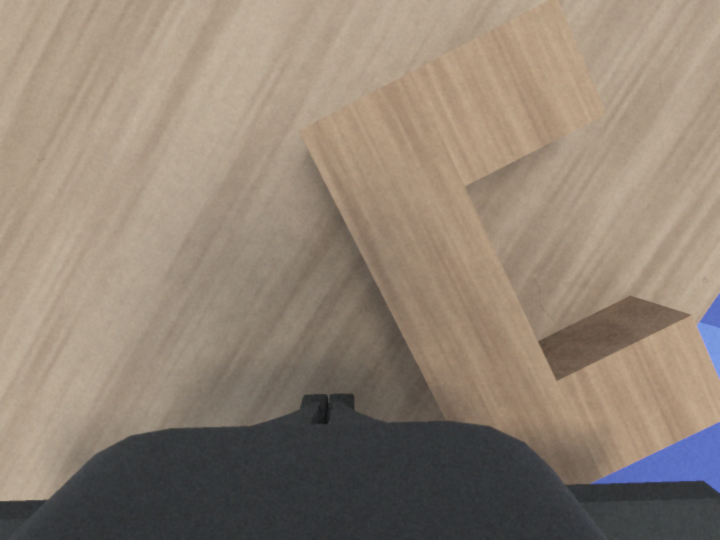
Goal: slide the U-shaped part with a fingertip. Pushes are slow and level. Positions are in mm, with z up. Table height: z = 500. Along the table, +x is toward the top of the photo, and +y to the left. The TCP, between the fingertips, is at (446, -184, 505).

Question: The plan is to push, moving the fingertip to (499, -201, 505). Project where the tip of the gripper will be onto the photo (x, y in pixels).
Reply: (396, 211)

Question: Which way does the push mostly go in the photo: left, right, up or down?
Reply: up

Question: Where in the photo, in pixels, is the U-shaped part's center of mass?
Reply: (490, 280)

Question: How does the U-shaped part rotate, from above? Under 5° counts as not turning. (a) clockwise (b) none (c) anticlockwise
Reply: a

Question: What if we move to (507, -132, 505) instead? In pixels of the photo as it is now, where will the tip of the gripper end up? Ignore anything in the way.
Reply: (103, 180)
